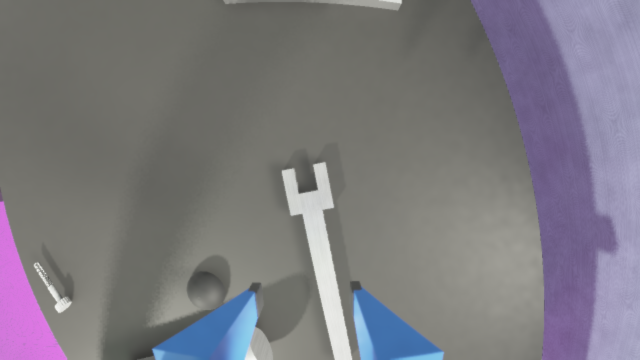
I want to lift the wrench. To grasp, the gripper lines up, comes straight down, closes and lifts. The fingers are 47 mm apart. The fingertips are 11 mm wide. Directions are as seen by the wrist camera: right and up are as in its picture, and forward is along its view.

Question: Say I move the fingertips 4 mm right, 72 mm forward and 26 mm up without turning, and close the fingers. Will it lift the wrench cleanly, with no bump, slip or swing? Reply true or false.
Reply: false
